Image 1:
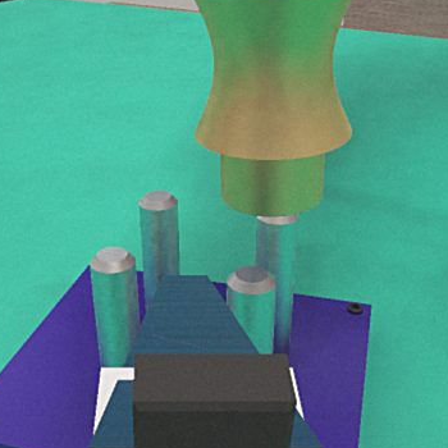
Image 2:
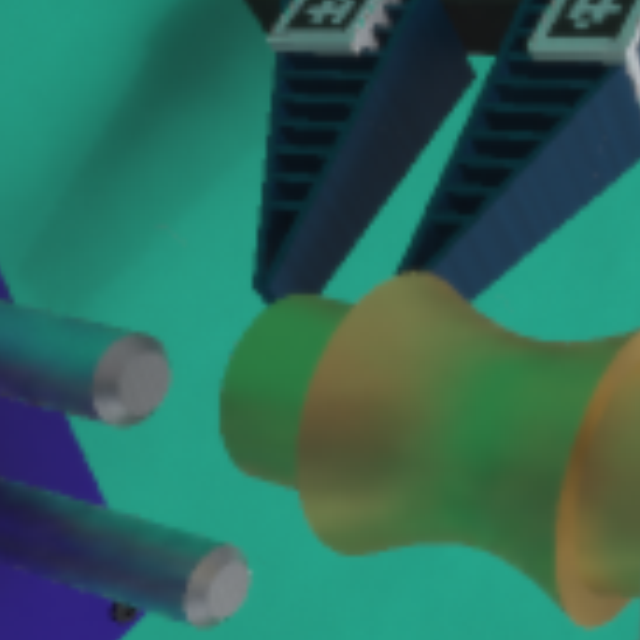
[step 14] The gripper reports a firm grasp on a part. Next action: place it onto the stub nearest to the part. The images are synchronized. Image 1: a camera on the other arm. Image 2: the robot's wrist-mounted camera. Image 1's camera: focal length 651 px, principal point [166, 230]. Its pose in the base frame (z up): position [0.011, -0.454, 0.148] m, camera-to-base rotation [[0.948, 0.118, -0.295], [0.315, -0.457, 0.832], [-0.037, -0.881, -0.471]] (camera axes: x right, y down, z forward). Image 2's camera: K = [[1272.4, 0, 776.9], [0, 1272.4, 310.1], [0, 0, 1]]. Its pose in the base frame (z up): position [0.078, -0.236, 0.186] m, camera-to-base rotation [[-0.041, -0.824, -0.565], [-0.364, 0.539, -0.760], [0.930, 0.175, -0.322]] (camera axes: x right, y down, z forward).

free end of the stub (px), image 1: [251, 273]
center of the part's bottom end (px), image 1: [271, 194]
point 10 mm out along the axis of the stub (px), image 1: [252, 237]
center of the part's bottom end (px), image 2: [287, 386]
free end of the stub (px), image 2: [144, 383]
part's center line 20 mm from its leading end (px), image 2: [433, 423]
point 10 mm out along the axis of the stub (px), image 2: [208, 399]
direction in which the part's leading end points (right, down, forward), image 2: [-0.93, -0.19, 0.30]
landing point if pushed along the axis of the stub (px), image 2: [141, 351]
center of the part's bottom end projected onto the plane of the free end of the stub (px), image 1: [267, 278]

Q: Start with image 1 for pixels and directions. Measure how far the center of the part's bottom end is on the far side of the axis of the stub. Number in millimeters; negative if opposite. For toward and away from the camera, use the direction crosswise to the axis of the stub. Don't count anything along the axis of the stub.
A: -2.0
